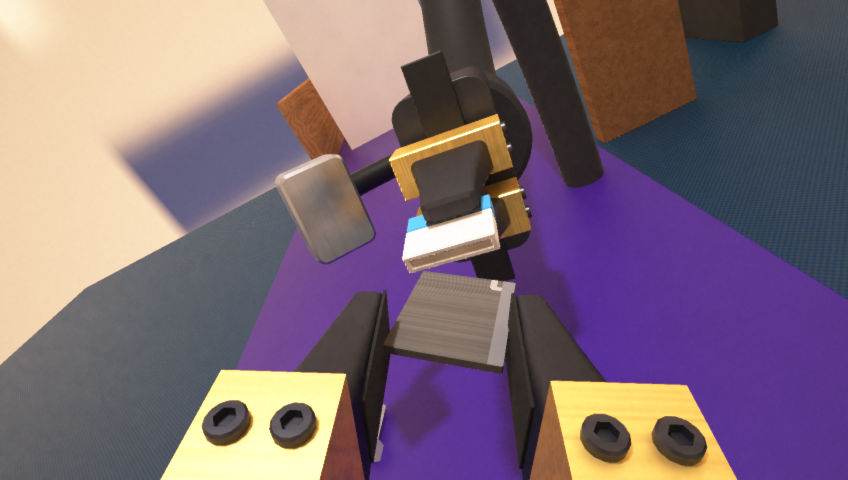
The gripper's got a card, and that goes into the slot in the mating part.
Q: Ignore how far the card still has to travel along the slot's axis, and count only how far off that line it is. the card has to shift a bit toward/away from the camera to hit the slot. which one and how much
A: away, 1.6 mm
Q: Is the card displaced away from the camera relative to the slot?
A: No
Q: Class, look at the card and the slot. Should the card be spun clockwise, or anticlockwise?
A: anticlockwise
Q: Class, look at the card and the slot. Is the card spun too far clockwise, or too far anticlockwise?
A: clockwise
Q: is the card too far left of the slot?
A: no
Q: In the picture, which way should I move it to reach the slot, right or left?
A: left
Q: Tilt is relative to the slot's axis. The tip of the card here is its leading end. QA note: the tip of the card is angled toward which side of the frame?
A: Right
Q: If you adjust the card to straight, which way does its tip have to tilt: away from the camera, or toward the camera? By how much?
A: Toward the camera, 9.4 degrees
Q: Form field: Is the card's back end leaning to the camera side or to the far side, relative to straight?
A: The back end leans 9.4° to the camera side.
